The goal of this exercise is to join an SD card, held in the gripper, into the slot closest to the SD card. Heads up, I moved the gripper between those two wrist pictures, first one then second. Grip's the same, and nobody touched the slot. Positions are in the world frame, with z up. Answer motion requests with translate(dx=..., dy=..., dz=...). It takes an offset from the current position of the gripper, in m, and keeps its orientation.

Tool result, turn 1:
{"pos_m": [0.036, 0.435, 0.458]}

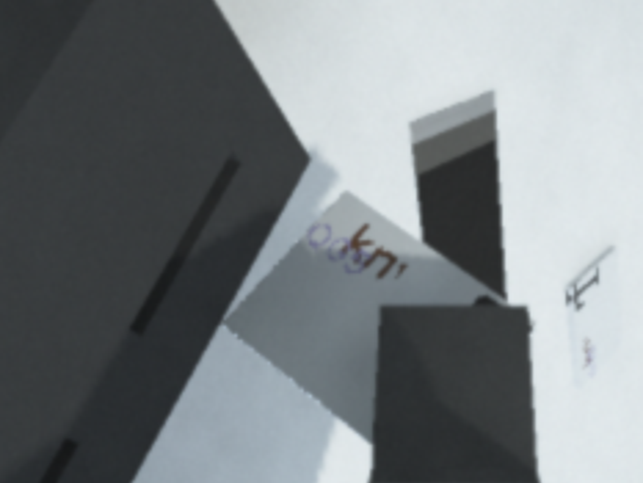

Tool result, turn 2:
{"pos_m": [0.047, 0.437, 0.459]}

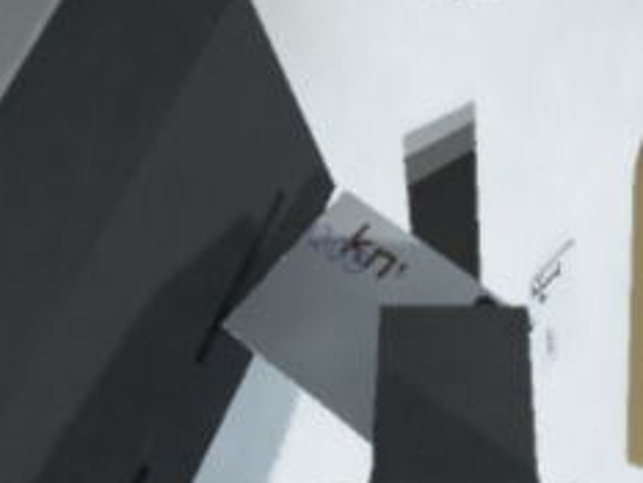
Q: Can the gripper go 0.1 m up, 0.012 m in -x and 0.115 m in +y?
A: translate(dx=-0.012, dy=0.115, dz=0.100)
